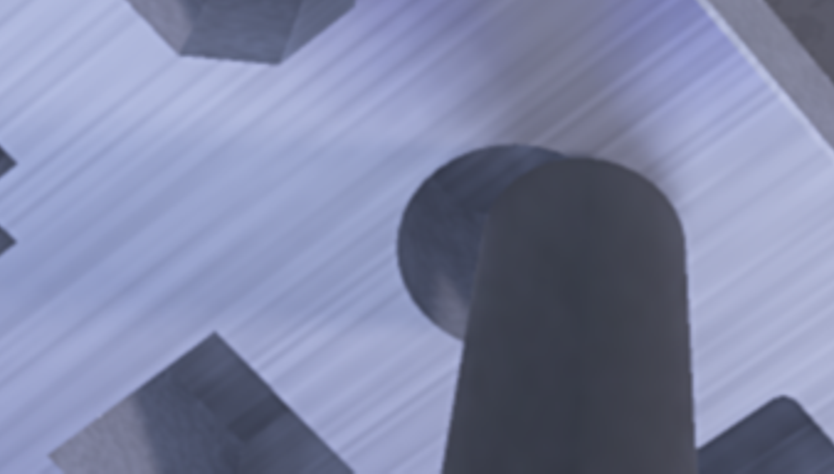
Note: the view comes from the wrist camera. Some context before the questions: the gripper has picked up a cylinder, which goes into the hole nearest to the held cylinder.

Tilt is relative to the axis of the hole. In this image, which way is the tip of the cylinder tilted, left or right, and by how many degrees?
Right, 3.2 degrees
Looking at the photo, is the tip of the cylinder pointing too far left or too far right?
It's pointing too far right.
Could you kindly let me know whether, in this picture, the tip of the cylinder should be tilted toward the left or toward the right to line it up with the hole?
The tip should be tilted toward the left.
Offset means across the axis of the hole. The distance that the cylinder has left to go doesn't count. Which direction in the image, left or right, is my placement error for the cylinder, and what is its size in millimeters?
Right, 7.3 mm
